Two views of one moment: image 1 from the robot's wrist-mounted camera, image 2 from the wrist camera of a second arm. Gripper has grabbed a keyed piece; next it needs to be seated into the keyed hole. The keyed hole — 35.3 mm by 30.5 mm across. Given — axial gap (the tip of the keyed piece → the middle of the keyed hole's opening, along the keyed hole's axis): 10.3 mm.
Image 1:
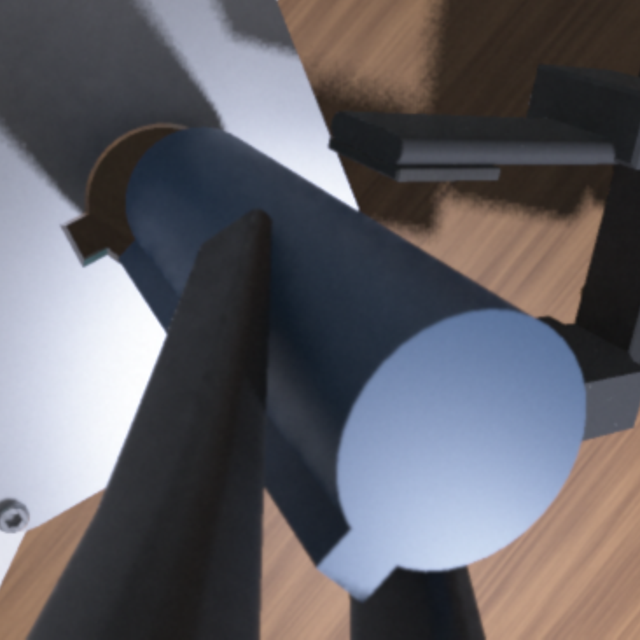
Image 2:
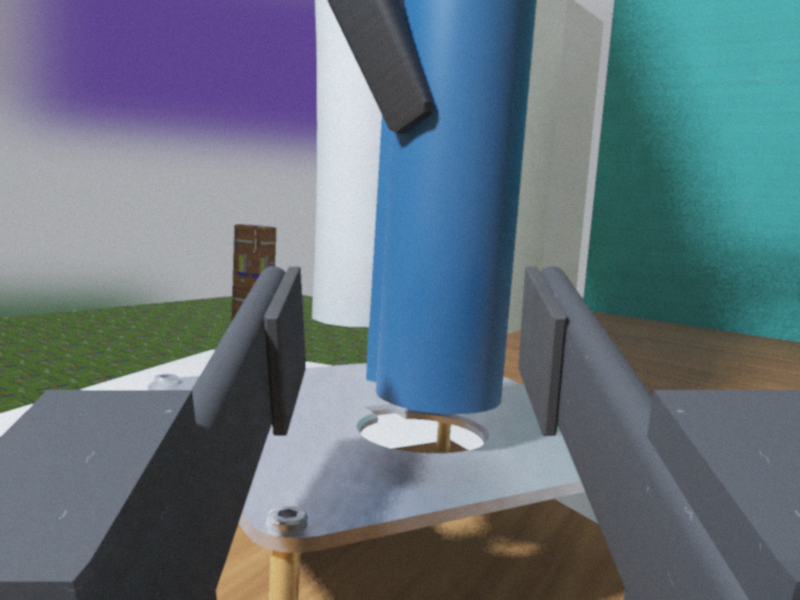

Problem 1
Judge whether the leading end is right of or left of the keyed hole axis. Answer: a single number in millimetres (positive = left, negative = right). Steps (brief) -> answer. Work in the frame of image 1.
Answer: Leading end at (198, 199), keyed hole at (162, 199)
Gap along the axis ≈ 10.3 mm
Pushed straight in, it lands at (185, 187)
Its miss has a component of 23.5 px right
Scale that way ≈ 4.67 px/mm
Offset = 23.5 / 4.67 = 5.0 mm
Answer: -5.0

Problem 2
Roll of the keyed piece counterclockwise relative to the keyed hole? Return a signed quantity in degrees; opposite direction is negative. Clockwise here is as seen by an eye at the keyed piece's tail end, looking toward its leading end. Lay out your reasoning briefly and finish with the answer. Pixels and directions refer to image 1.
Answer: Across its leading end, its midline runs from (139, 262) to (257, 138)
Matched to the keyed hole, that would run from (121, 239) to (272, 161)
So it's rolled about 20° counterclockwise
Answer: 20

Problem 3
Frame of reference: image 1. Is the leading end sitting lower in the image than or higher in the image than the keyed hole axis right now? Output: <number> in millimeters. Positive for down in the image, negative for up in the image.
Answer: -2.1
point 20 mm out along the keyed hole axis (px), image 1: (187, 225)
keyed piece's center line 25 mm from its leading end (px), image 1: (236, 234)
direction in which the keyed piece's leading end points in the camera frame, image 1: [-0.37, -0.26, 0.89]
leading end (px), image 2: (438, 394)
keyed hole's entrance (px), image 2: (422, 429)
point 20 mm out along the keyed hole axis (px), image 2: (428, 349)
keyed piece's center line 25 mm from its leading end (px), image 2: (446, 290)
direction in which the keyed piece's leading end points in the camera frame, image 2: [-0.06, 0.99, 0.14]
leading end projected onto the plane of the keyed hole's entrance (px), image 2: (435, 436)

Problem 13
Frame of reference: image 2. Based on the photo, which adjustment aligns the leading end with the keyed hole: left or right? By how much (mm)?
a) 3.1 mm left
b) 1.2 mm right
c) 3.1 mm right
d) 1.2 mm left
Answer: a
